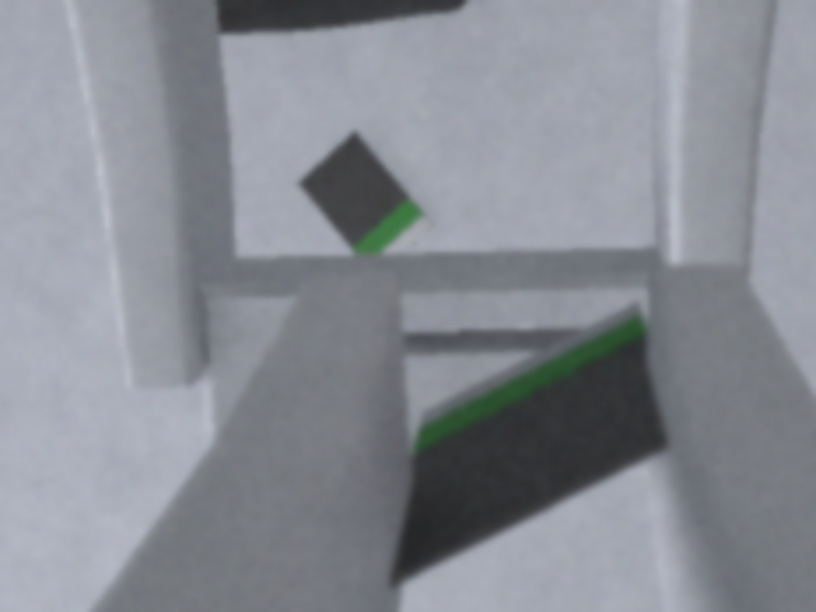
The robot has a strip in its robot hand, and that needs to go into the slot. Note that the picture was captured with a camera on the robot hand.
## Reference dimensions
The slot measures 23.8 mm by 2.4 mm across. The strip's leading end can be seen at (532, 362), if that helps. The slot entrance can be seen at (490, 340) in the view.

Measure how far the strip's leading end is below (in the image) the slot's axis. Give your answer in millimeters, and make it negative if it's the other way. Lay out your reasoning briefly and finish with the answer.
Tip at (532, 362), slot at (490, 340)
Gap along the axis ≈ 16.5 mm
Pushed straight in, it lands at (532, 319)
Its miss has a component of 21.1 px toward the top of the picture
Scale that way ≈ 9.36 px/mm
Offset = 21.1 / 9.36 = 2.3 mm
Answer: -2.3
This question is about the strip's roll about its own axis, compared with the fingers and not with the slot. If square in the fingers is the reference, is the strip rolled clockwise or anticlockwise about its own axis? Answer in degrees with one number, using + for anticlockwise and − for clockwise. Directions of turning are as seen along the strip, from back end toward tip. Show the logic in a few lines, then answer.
Across its tip, its midline runs from (425, 417) to (640, 306)
Square in the fingers, that would run from (410, 364) to (654, 359)
So it's rolled about 27° anticlockwise
Answer: 27
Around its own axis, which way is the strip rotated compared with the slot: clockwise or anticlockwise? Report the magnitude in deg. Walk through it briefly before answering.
Across its tip, its midline runs from (425, 417) to (640, 306)
Matched to the slot, that would run from (410, 364) to (654, 359)
So it's rolled about 27° anticlockwise
Answer: anticlockwise, 27°
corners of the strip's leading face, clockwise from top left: (422, 411), (637, 300), (643, 311), (428, 422)
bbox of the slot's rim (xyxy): [377, 326, 604, 354]
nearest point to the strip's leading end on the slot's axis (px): (484, 385)
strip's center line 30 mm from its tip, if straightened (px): (531, 477)
